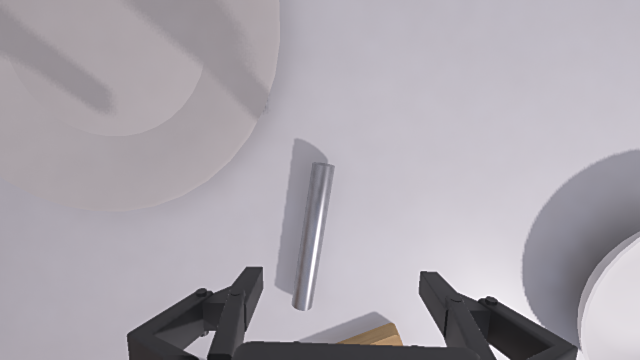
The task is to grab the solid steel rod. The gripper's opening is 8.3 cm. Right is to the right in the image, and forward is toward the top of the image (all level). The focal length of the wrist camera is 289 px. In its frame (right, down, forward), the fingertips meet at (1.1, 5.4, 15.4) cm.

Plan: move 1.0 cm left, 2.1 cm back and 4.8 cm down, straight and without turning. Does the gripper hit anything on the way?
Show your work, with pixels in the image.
Path of the gripper's tip: (340, 280) to (322, 272)
Height above the table: 8.7 cm to 3.9 cm
Nothing is in the way.
Answer: No
